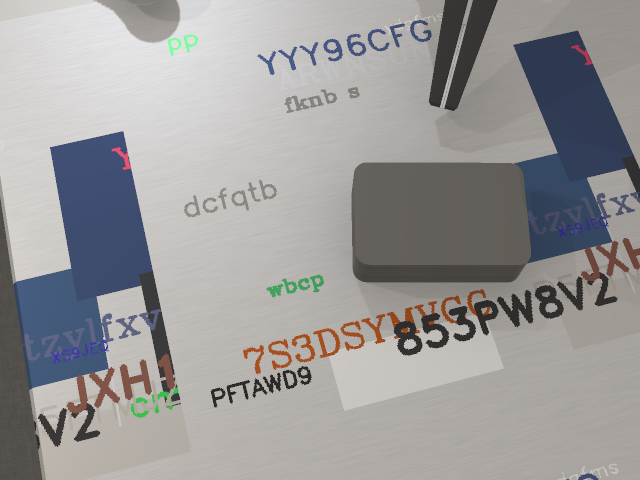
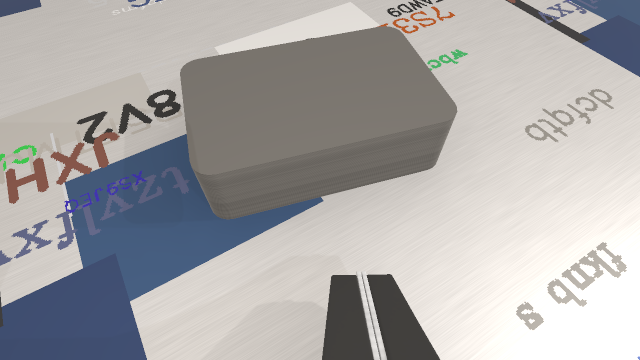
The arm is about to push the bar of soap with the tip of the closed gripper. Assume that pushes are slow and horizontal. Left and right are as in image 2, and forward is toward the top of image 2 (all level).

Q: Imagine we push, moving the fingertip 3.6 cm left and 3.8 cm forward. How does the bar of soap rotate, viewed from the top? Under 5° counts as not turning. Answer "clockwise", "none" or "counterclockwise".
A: clockwise

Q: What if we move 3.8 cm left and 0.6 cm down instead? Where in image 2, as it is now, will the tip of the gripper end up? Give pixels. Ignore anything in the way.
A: (211, 300)

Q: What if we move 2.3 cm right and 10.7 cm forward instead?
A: (399, 38)

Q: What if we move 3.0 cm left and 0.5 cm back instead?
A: (234, 313)
